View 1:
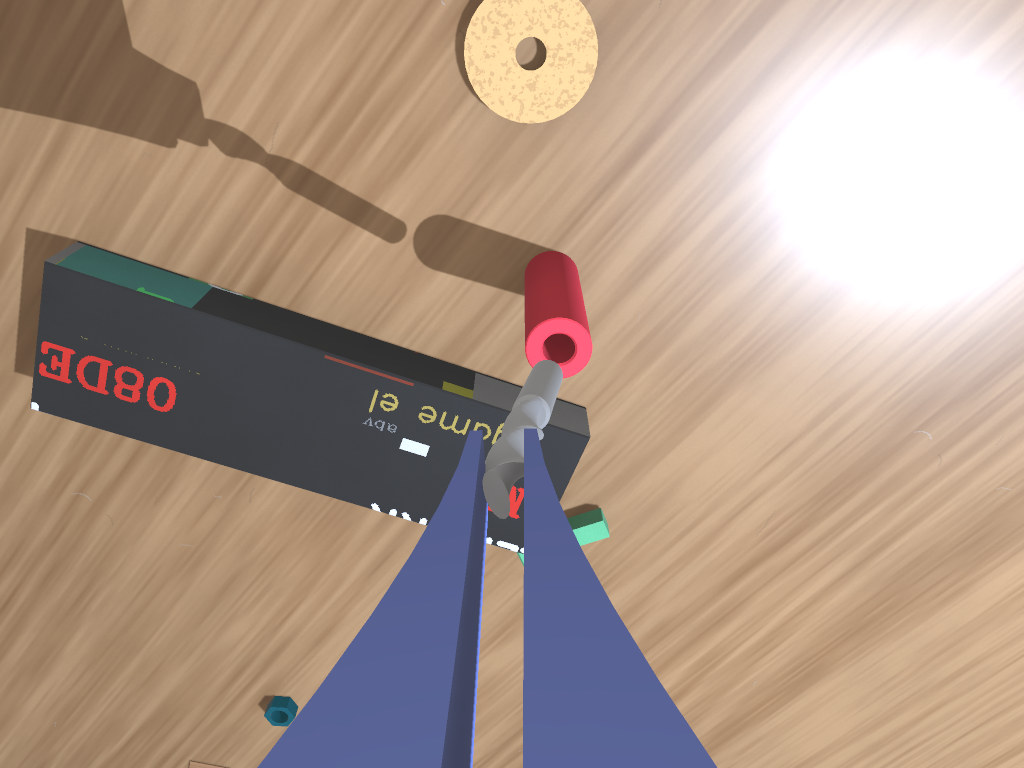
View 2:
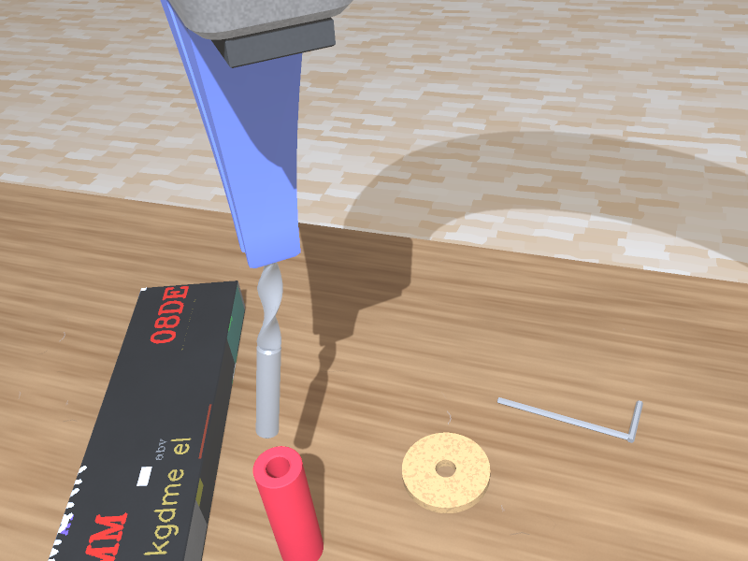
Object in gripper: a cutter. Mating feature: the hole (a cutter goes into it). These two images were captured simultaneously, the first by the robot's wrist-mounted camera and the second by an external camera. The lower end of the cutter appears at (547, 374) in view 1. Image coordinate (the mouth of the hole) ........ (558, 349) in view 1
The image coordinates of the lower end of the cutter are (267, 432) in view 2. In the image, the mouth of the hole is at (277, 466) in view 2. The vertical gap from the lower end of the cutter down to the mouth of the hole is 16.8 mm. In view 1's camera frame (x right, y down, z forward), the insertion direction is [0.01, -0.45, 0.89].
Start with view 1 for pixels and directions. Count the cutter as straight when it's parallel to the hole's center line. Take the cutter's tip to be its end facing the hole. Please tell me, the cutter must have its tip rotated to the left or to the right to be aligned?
To the left.
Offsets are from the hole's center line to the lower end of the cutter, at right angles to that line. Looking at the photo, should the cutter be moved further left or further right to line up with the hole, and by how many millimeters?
Further right, 4 mm
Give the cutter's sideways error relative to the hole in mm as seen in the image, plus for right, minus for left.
-4 mm
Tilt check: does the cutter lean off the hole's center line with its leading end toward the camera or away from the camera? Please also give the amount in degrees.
Away, 14 deg
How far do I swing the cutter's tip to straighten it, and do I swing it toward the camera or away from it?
14°, toward the camera
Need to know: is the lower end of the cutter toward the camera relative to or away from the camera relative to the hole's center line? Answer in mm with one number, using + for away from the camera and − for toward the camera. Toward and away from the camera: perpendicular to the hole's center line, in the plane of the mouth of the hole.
-1
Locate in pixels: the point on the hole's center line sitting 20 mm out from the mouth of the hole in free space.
(561, 380)
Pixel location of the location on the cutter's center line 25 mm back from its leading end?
(537, 397)
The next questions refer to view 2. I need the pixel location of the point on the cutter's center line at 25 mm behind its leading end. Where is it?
(268, 379)
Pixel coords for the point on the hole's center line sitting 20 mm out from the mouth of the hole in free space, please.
(267, 434)
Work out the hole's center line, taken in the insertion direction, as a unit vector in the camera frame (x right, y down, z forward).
[0.09, 0.75, 0.65]
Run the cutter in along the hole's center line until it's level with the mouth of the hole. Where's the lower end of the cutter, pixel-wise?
(275, 458)
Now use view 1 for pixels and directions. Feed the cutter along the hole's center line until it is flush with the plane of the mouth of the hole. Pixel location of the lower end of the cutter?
(545, 348)
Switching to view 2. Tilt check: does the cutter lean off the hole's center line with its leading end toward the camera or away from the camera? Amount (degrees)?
Toward, 8 deg
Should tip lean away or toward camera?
away
